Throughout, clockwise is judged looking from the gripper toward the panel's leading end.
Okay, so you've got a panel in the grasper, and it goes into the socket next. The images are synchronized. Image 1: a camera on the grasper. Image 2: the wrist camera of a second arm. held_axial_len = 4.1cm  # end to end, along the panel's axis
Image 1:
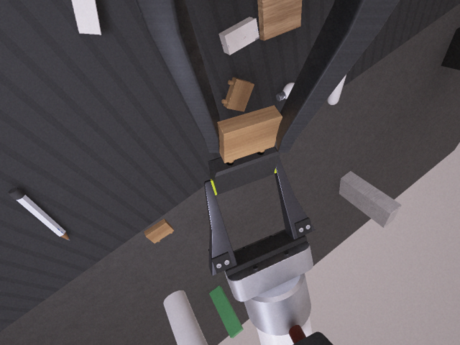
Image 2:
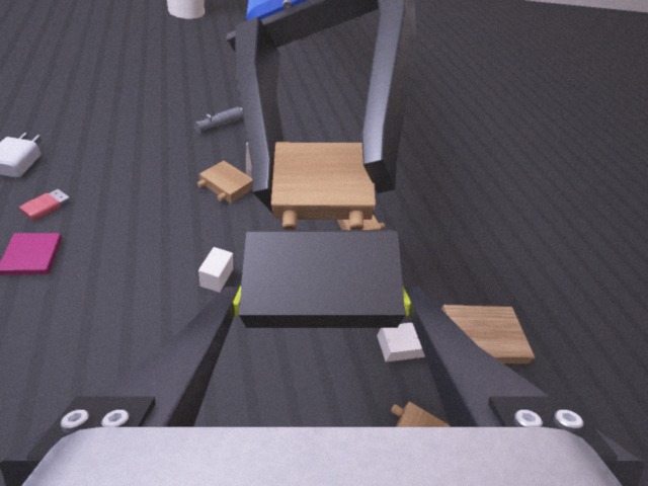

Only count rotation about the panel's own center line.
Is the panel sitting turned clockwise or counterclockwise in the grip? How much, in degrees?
22.4° counterclockwise
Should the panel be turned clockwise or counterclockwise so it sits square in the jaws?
Clockwise
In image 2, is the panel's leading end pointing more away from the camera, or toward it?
Toward
